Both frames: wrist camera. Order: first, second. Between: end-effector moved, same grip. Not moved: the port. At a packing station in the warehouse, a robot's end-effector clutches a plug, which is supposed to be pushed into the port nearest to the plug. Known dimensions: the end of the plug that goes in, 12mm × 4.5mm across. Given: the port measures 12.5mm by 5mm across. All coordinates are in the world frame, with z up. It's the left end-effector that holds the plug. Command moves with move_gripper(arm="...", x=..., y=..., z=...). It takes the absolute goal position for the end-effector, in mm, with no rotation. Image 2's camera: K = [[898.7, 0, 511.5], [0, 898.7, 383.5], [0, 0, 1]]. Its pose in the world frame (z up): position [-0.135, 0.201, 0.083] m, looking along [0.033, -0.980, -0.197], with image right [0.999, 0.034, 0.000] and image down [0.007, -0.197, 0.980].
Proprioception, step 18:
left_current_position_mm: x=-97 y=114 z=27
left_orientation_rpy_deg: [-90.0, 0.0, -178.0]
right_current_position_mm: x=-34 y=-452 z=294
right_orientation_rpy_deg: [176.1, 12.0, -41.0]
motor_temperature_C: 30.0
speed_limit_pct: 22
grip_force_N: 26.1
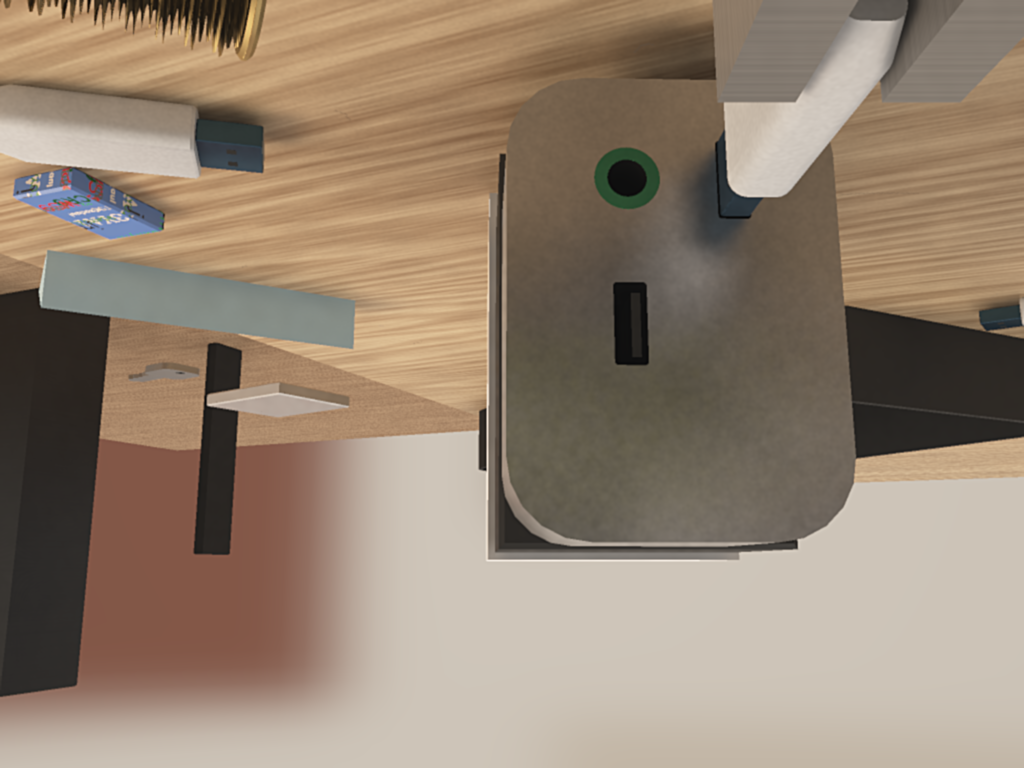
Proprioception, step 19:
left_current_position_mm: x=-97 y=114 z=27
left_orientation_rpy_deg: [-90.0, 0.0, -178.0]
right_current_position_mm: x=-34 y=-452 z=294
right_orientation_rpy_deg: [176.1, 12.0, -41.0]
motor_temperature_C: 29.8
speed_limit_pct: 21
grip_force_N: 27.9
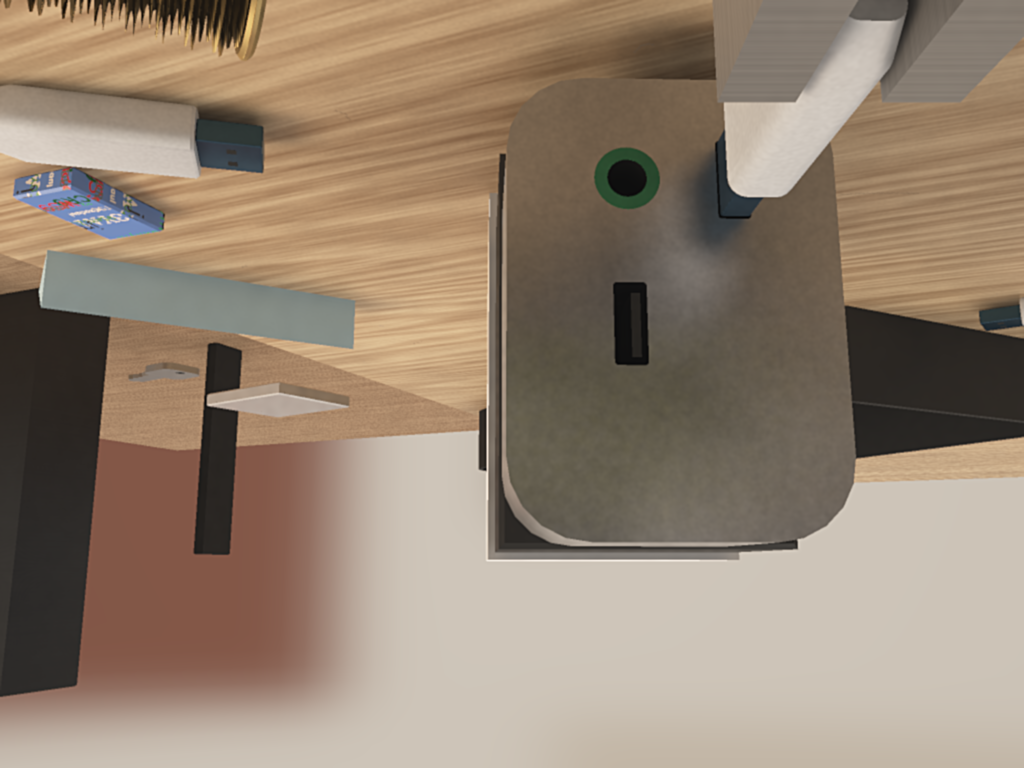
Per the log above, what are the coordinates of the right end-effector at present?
x=-34 y=-452 z=294
